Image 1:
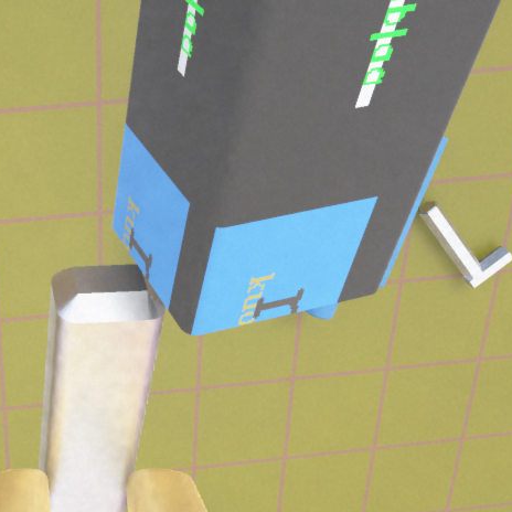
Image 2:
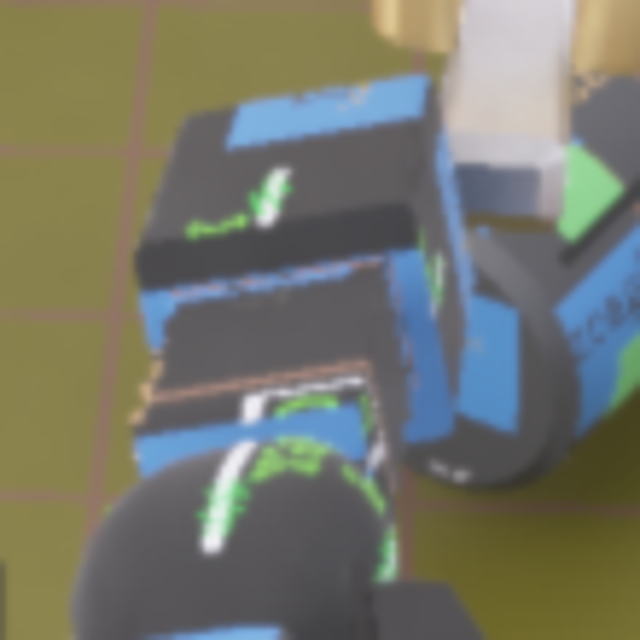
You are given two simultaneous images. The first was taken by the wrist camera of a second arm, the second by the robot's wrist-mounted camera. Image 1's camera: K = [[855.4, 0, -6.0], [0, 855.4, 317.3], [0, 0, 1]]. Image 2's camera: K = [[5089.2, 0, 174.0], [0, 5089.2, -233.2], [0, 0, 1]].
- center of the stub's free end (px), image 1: (109, 278)
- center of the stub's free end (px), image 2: (496, 189)
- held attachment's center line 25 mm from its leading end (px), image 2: (283, 382)
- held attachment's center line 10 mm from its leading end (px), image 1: (281, 96)
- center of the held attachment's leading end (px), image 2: (326, 201)
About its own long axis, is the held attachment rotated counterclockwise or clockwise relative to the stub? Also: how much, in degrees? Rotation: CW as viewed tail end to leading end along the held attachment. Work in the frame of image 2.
counterclockwise, 14°
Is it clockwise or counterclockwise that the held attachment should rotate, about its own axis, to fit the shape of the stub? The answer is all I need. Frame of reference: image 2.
clockwise
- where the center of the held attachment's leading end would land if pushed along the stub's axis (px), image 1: (238, 261)
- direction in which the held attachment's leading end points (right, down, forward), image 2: [0.10, -0.20, 0.98]
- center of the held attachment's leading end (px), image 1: (238, 259)
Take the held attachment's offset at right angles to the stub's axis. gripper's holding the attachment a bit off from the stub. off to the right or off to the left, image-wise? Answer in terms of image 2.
to the left
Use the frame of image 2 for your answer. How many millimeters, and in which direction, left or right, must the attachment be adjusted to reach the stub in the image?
7 mm, right
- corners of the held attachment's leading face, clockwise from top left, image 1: (107, 225), (281, 190), (381, 296), (185, 342)
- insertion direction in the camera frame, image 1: [0.00, 0.72, 0.69]
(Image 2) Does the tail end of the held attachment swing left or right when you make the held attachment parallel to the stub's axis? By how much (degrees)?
0°
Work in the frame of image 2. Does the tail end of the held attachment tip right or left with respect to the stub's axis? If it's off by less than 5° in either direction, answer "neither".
neither
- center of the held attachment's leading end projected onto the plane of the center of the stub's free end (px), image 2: (327, 200)
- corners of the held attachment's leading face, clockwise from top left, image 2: (176, 114), (434, 71), (476, 287), (220, 329)
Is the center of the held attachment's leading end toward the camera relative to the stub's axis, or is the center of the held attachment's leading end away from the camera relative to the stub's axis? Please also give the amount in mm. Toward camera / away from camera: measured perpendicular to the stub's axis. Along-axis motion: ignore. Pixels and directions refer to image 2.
away, 2 mm
